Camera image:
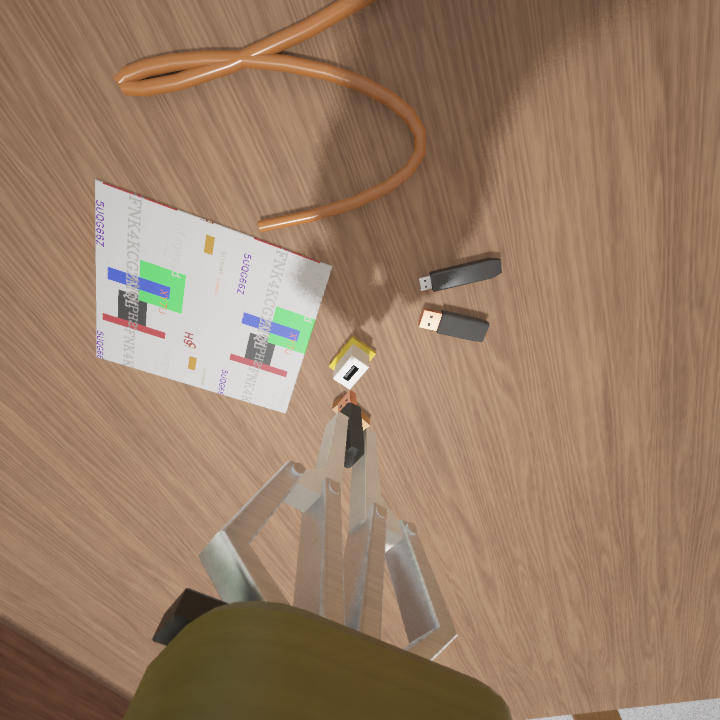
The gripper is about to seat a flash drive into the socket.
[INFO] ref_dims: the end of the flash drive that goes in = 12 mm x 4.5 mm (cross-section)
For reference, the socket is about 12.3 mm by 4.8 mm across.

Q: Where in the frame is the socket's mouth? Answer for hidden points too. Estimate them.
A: [350, 373]

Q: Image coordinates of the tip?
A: [346, 398]

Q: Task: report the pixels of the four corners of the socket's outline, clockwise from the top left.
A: [353, 364], [359, 368], [348, 381], [342, 377]

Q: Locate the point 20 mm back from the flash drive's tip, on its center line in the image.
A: [348, 423]

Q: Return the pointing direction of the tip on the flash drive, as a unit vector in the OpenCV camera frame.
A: [-0.07, -0.54, 0.84]

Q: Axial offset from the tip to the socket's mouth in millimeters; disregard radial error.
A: 29.2 mm

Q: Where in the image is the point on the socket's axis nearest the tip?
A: [348, 398]

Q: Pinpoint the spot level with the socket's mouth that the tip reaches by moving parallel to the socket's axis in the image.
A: [349, 372]

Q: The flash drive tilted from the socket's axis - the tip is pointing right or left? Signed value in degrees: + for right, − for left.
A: -6

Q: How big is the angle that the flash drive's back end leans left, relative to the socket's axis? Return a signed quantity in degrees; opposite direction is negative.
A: -6

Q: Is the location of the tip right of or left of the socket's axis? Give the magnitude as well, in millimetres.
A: 0.7 mm left

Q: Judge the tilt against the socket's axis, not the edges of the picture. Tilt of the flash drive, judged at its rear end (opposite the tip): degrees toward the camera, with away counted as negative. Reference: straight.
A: -5°

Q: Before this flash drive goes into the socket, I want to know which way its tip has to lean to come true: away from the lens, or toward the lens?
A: Away from the lens
